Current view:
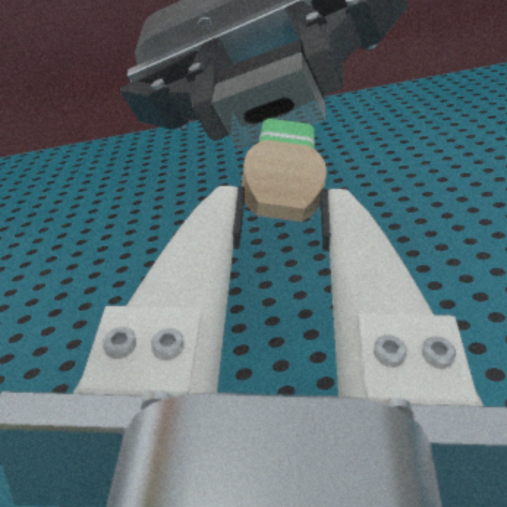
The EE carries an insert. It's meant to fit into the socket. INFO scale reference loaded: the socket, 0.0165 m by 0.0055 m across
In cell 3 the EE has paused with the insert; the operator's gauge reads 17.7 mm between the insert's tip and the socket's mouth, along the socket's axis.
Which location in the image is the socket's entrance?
[268, 111]

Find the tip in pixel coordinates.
[288, 127]

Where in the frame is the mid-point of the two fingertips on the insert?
[282, 195]

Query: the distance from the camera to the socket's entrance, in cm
20.2 cm

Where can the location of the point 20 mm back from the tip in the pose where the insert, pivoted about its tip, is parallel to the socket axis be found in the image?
[288, 169]

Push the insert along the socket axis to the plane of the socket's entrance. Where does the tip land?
[289, 96]

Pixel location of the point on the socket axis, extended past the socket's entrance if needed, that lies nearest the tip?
[266, 143]

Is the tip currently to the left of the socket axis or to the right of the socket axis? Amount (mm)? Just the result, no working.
6 mm right

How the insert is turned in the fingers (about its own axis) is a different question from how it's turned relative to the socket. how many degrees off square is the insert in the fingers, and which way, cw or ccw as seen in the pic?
6° cw

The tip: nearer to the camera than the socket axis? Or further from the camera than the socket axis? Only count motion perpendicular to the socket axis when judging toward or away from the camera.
nearer

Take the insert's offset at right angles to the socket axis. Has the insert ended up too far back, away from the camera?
No

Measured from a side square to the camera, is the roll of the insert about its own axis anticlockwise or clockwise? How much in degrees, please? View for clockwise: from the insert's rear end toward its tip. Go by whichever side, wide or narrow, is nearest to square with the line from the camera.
2° clockwise

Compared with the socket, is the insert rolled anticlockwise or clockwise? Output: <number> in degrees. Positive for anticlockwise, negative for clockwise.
-30

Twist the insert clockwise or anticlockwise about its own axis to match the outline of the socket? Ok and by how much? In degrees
30° anticlockwise
